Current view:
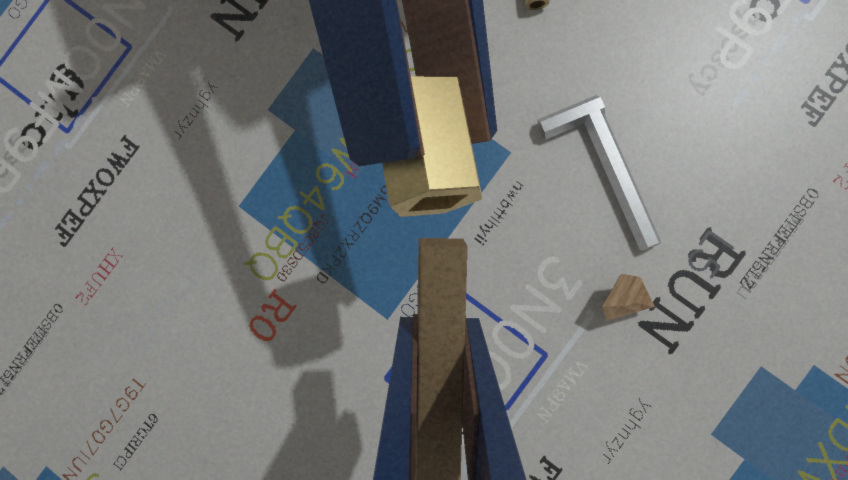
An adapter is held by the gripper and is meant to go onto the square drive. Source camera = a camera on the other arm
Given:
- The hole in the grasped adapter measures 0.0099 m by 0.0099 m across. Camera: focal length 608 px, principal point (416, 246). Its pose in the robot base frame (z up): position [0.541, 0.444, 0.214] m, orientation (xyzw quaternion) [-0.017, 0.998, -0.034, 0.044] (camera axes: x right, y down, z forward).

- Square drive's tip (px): (442, 242)
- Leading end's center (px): (437, 203)
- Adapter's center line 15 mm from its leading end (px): (424, 134)
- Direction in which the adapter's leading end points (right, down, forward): [0.17, 0.97, -0.18]
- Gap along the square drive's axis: 7.8 mm
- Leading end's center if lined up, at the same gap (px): (443, 203)
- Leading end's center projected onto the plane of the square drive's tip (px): (436, 241)

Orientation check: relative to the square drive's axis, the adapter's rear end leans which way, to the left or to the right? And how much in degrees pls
11° left

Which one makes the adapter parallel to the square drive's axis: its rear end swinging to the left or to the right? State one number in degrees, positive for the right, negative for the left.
11

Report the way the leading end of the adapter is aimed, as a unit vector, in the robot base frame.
[-0.22, 0.97, 0.10]

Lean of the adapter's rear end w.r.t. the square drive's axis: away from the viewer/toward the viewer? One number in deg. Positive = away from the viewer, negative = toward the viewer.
21

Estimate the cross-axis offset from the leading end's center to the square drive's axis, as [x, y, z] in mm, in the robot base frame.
[-1.2, 0.3, 1.0]

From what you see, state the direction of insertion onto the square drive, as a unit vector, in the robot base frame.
[0.00, 0.97, -0.25]

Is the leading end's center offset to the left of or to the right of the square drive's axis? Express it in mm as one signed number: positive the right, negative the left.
-1.1

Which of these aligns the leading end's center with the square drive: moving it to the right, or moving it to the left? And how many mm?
1.1 mm right

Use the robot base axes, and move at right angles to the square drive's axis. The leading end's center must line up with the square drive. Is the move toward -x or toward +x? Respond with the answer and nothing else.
-x

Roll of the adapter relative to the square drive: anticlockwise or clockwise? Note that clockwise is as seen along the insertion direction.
Anticlockwise

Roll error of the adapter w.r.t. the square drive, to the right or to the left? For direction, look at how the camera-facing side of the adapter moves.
Right
